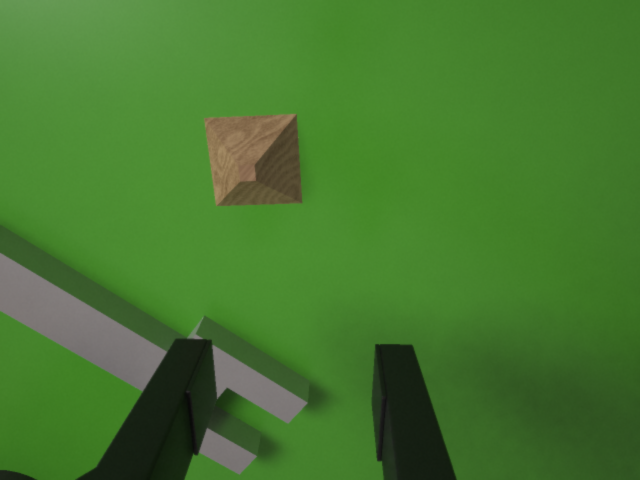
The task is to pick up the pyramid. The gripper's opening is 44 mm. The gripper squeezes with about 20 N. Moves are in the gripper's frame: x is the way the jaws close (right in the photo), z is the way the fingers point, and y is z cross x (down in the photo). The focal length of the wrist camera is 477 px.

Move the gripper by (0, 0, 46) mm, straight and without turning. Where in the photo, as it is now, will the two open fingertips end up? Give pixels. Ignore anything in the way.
(244, 289) and (364, 292)

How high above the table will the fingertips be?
13 mm

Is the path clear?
Yes.

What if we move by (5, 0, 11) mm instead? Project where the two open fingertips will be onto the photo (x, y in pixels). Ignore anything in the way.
(240, 346) and (387, 350)

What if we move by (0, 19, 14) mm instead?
(229, 390) and (367, 394)

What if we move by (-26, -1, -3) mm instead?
(116, 369) and (277, 373)
